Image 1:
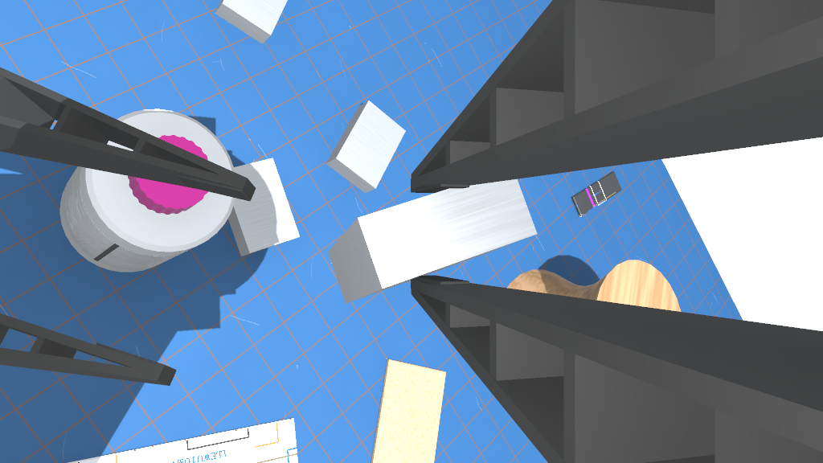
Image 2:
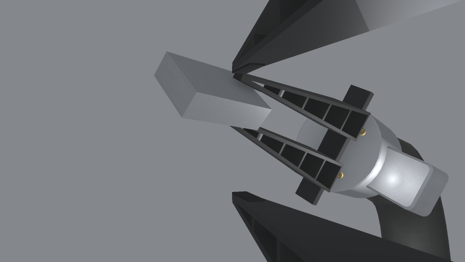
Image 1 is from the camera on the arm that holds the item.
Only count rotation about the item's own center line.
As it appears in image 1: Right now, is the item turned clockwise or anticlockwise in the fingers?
Anticlockwise

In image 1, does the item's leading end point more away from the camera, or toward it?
Away

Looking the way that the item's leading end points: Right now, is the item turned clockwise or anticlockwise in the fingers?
Anticlockwise
